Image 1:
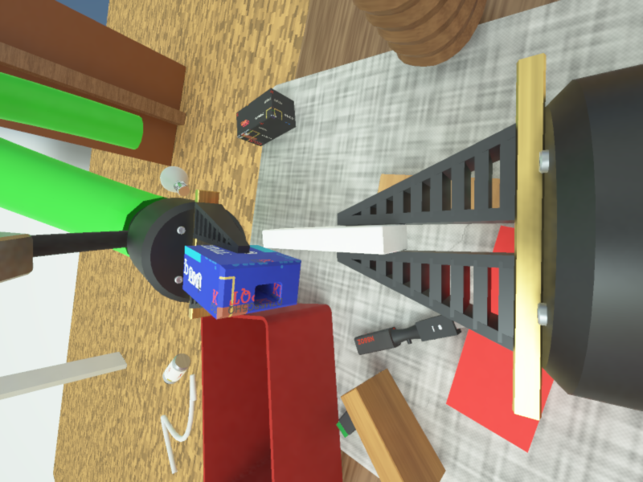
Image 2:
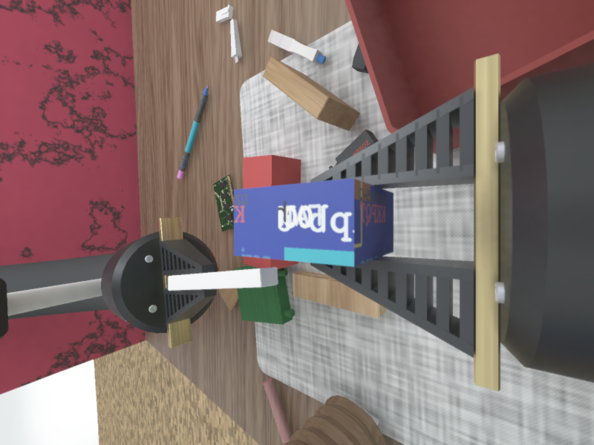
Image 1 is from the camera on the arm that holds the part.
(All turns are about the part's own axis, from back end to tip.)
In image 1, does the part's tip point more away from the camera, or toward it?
away
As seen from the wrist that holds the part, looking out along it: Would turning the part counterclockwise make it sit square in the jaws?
no
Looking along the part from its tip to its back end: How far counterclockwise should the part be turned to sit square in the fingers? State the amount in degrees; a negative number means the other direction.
5
